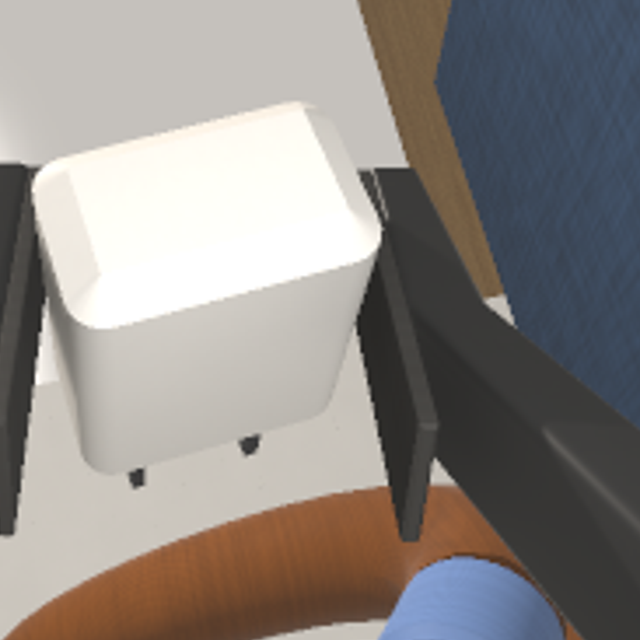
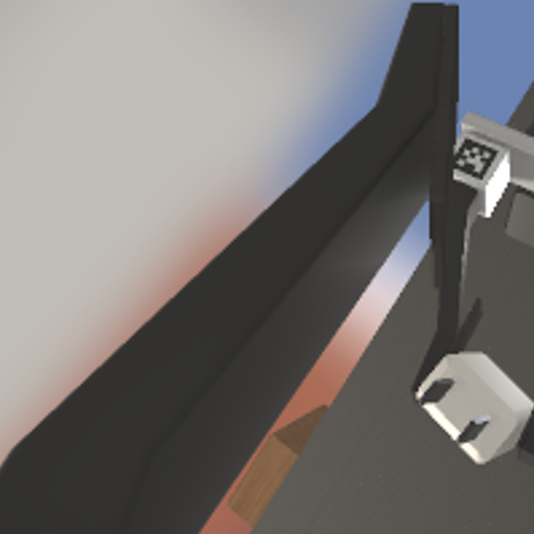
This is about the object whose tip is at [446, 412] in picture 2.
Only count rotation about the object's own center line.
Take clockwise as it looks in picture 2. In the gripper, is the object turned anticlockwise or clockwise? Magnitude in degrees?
18° clockwise

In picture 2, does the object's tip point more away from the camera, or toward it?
toward

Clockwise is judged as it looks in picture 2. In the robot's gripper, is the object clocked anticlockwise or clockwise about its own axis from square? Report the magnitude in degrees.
18° clockwise
